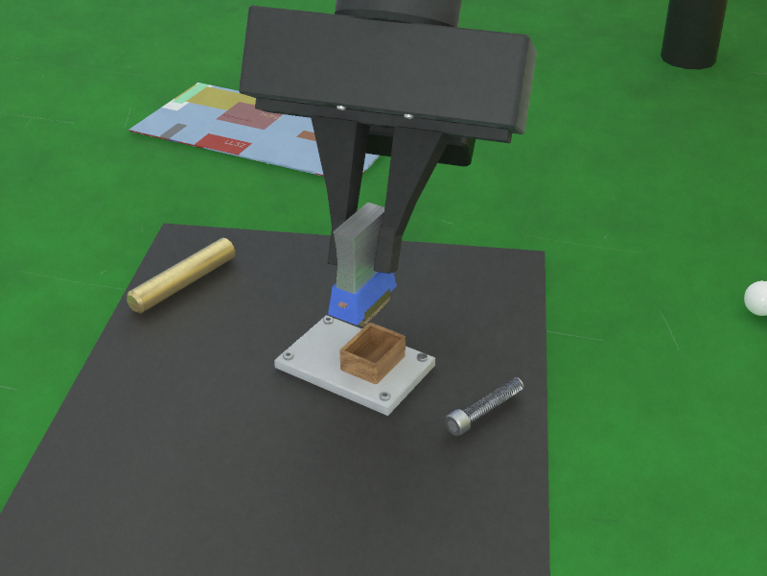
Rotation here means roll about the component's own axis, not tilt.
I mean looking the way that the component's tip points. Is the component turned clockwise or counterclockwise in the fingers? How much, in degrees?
17° clockwise
